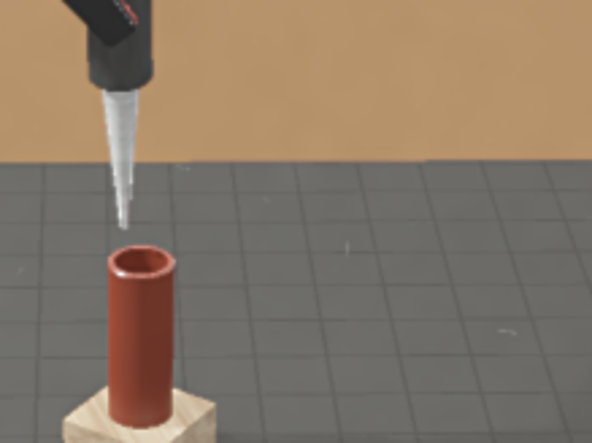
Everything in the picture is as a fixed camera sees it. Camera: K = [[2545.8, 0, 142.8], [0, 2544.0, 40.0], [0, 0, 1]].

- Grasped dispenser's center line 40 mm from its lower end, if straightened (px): (124, 66)
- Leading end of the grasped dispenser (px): (124, 226)
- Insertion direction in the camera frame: [0.00, 0.92, 0.40]
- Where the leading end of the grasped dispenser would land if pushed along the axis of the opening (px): (124, 252)
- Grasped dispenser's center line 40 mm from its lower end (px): (120, 67)
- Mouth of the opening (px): (141, 260)
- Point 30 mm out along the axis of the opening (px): (141, 142)
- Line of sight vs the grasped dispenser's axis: 61.6°
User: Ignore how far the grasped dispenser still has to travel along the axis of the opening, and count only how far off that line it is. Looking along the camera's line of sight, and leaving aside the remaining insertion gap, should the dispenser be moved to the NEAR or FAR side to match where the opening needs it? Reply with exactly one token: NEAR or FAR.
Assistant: NEAR
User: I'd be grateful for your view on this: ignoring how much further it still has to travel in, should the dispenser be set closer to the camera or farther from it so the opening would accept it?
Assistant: closer
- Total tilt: 1.5°
